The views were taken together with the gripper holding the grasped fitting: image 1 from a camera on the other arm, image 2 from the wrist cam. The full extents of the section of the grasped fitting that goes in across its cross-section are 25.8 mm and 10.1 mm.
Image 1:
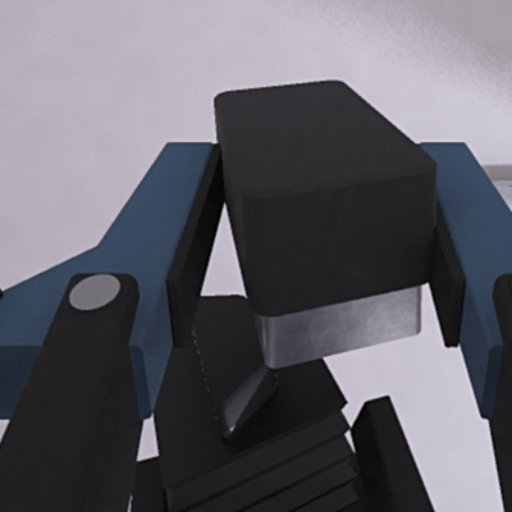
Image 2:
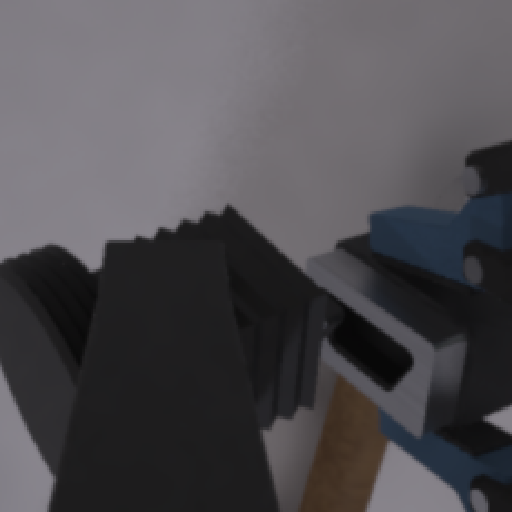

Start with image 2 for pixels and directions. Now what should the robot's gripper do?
Swing the grasped fitting's back end 3° up in the image and 3° towards the camera, pivoting on its tip. Roll it 7° counterclockwise, as seen from its back end. Move the grasped fitting 13 mm down in the image and 6 mm away from the camera. Then guide it straight in.
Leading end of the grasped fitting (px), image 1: (229, 333)
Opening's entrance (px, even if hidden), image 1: (311, 265)
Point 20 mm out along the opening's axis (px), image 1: (315, 372)
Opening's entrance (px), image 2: (360, 343)
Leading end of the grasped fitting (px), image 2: (300, 292)
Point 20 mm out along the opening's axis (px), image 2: (276, 374)
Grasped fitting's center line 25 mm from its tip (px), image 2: (184, 340)
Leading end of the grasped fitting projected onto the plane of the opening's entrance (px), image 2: (353, 275)
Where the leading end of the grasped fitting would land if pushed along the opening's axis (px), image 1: (223, 266)

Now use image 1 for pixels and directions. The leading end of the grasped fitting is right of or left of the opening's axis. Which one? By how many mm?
14 mm left

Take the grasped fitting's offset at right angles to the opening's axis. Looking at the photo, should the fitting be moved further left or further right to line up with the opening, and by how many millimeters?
Further right, 14 mm
